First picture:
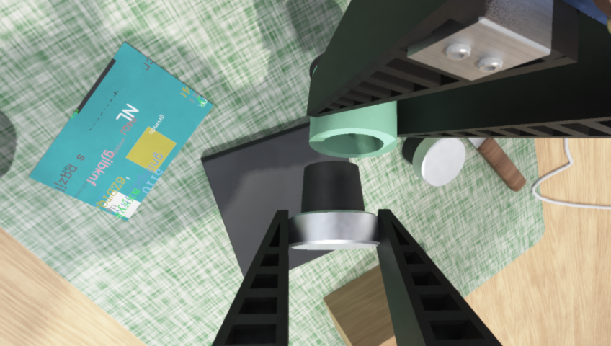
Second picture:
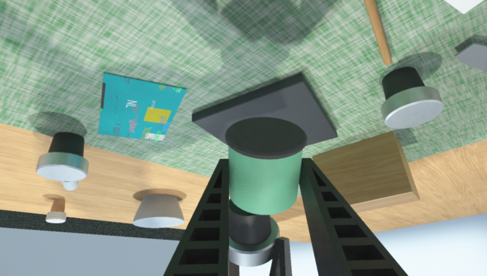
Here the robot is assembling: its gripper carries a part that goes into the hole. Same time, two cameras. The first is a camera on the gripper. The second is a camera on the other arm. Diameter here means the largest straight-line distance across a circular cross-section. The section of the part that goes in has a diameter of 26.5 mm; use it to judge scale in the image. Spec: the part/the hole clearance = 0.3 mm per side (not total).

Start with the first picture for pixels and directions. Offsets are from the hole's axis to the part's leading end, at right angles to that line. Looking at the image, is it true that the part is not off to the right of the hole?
Yes

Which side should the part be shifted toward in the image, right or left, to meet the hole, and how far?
Right, 9 mm
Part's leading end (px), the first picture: (331, 168)
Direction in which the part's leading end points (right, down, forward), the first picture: [-0.02, -0.96, 0.26]
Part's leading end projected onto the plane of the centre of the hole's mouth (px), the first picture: (332, 144)
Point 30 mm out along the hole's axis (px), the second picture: (261, 230)
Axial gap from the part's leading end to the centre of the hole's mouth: 11 mm
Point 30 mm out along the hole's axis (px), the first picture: (351, 212)
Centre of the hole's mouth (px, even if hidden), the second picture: (263, 191)
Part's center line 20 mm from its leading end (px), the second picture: (249, 228)

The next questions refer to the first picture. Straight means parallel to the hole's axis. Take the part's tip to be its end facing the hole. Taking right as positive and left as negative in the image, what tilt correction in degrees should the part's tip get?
4°

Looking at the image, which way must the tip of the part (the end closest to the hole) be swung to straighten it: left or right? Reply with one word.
right
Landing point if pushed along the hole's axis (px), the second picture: (248, 186)
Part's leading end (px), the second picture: (248, 202)
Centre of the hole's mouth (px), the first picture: (352, 144)
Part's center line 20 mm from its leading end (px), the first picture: (332, 214)
